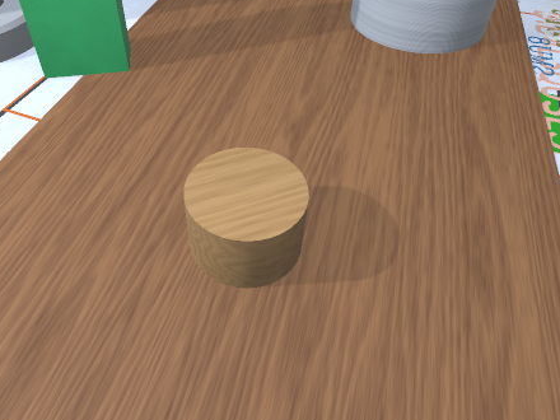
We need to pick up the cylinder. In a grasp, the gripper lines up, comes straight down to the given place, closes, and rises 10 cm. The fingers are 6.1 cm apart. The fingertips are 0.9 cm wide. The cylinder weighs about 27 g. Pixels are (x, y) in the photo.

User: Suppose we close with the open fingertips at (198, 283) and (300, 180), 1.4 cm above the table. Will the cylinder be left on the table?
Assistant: No.
